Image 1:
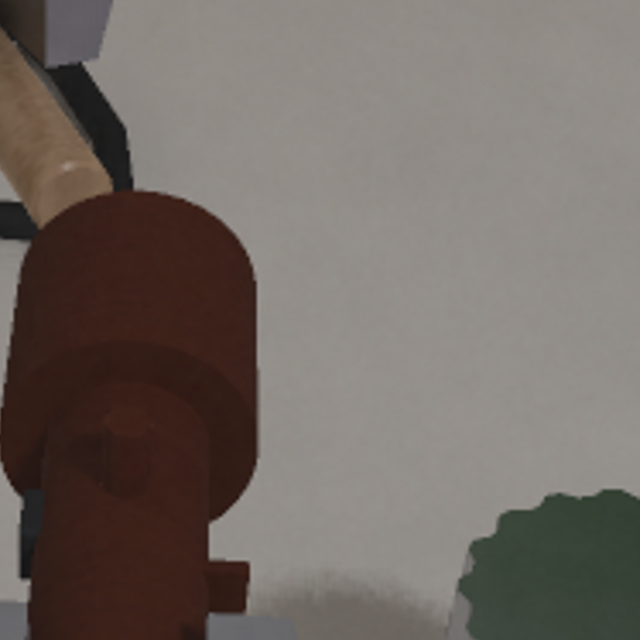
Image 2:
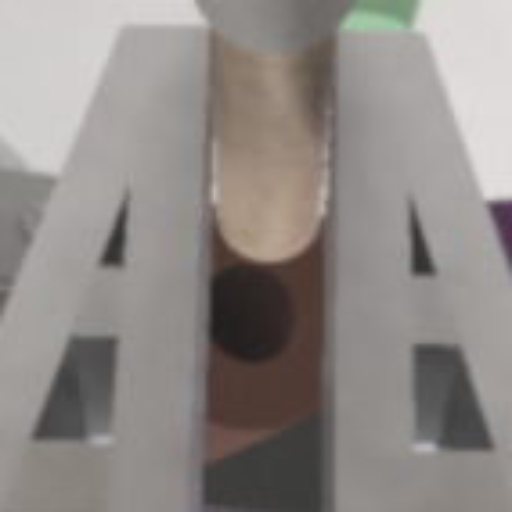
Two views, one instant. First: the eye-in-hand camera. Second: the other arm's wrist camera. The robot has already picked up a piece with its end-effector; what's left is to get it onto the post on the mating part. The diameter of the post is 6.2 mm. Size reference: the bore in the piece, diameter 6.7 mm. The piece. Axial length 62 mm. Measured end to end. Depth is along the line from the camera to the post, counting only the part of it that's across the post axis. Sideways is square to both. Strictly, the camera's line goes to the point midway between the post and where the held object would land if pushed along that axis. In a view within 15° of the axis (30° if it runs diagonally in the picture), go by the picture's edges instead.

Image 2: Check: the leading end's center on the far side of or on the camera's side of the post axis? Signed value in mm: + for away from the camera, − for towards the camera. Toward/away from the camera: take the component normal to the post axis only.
-2

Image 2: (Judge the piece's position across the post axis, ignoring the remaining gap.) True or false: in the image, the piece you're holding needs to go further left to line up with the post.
False

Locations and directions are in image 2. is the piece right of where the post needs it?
no

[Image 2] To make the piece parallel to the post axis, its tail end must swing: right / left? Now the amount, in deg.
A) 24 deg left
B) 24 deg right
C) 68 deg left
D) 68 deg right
B

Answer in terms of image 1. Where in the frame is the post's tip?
(73, 201)

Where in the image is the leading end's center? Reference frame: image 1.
(137, 290)

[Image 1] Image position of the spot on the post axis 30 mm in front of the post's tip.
(252, 458)

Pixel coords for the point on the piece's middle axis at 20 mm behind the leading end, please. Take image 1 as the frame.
(125, 490)

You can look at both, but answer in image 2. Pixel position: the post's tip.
(268, 213)

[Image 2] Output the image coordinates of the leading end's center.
(249, 313)

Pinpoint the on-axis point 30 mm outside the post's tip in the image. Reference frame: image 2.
(265, 345)

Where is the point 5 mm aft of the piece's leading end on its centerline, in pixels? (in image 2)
(218, 330)

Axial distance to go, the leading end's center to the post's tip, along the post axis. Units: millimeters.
14 mm

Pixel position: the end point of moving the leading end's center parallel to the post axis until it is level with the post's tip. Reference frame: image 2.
(248, 246)

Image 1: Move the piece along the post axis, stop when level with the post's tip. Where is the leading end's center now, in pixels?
(59, 178)

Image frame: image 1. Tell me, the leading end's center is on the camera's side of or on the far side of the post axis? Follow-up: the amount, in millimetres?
camera's side, 2 mm

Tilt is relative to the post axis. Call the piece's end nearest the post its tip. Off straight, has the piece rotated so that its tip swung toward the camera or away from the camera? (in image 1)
Away from the camera

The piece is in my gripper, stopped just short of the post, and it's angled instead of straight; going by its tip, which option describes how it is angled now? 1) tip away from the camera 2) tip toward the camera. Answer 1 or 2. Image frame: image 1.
1
